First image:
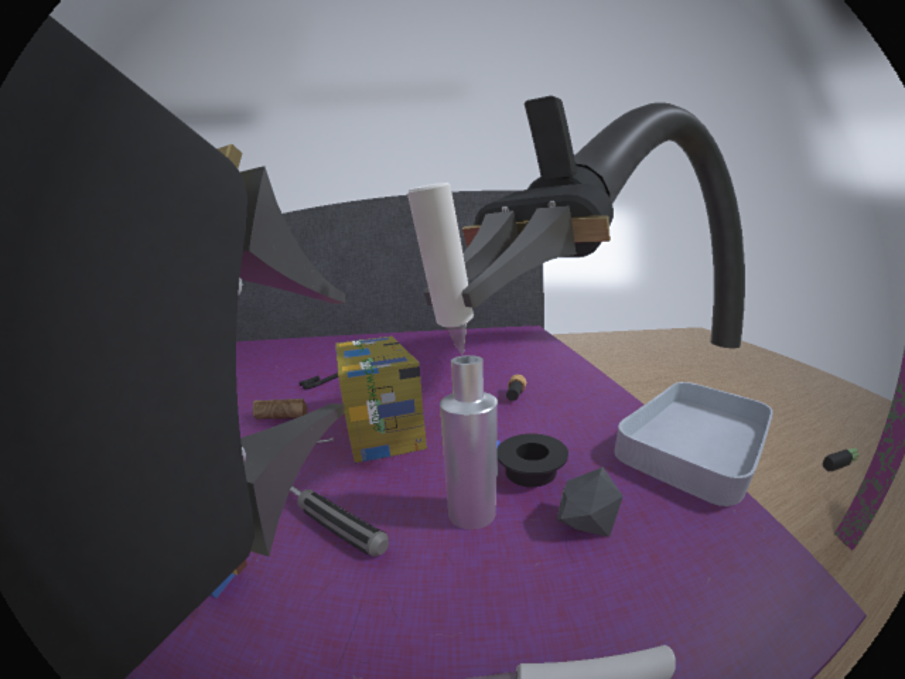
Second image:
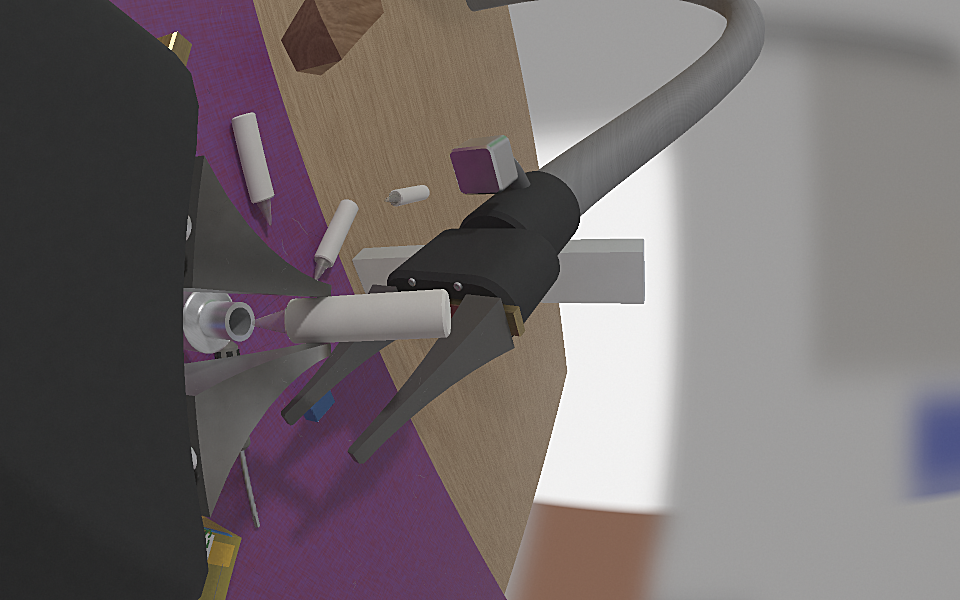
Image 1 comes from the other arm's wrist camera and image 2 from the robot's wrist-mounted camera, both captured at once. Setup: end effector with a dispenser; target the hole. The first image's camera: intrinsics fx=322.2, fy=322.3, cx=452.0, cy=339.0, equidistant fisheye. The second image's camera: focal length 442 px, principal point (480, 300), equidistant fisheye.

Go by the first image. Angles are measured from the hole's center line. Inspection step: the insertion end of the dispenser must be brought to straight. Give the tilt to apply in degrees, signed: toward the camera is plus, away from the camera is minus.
17.9°

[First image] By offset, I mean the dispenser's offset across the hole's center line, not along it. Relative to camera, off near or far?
Near

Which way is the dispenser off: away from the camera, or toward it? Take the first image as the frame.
toward

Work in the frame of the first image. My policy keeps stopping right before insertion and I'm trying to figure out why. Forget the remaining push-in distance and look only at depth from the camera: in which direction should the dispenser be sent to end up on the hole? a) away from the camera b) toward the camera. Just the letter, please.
a

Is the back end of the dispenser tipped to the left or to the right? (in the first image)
left

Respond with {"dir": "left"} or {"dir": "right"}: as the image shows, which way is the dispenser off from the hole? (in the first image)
{"dir": "left"}

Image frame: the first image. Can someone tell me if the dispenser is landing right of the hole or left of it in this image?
It's landing left of it.

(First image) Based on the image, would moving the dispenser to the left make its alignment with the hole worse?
Yes
